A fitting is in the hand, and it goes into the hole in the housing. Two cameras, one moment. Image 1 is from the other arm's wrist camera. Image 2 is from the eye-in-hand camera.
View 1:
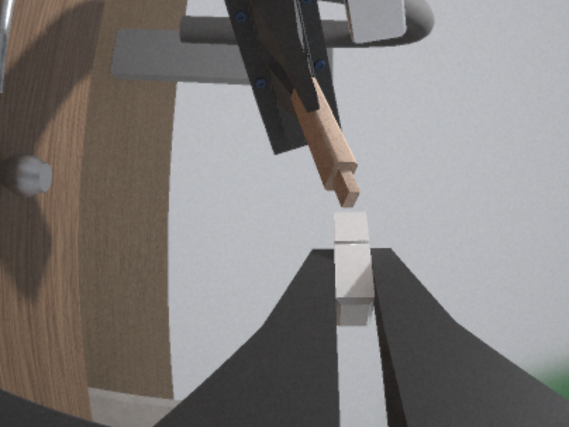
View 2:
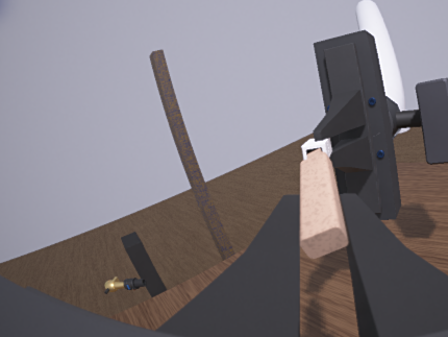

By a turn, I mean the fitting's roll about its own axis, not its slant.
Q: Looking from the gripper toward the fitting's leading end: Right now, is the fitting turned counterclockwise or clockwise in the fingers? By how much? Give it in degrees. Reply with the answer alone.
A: Counterclockwise, 28°
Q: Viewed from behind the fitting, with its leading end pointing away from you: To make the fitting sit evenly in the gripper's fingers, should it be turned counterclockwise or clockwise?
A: Clockwise
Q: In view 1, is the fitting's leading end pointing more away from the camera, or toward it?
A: Toward
